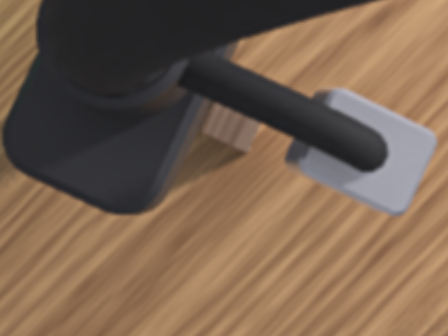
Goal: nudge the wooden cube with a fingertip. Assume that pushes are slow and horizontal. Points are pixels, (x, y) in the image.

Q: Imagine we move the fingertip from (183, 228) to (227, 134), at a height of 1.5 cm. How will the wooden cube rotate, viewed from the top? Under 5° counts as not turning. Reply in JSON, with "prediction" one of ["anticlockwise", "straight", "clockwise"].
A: {"prediction": "straight"}
